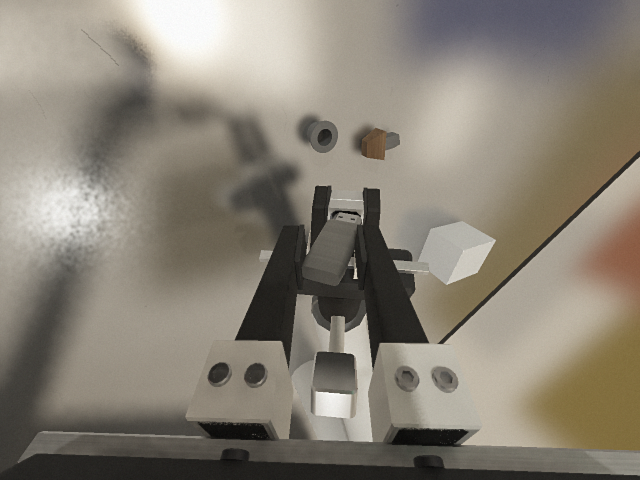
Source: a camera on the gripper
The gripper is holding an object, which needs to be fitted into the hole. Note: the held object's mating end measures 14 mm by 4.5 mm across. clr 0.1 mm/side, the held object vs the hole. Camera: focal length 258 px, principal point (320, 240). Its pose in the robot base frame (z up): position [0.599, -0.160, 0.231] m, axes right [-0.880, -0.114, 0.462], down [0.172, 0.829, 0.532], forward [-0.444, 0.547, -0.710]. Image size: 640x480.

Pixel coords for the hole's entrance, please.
(345, 216)

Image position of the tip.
(348, 217)

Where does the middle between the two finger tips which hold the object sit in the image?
(330, 238)

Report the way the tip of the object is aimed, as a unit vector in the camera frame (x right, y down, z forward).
[0.35, -0.59, 0.73]

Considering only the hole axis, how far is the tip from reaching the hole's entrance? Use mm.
2.1 mm

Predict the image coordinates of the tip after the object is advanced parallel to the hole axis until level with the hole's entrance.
(348, 215)

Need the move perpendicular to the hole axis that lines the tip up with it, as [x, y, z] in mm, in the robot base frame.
[1.3, 0.8, -0.9]

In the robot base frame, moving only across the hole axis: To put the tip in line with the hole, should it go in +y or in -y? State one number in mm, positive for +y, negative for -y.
0.8

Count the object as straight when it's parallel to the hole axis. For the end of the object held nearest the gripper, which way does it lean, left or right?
left

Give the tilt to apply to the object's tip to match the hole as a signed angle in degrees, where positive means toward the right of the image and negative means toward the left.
-14°

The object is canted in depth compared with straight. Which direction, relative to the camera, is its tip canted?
Toward the camera

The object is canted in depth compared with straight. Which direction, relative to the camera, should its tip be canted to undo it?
Away from the camera

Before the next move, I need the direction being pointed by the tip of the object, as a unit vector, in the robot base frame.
[-0.73, -0.13, -0.67]

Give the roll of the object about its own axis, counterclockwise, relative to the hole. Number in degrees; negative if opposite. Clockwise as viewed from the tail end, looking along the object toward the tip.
1

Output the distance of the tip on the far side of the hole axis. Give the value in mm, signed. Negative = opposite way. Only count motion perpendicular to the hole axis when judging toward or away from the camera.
-0.6

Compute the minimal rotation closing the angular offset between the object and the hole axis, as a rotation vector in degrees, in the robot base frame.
[6, -13, -3]
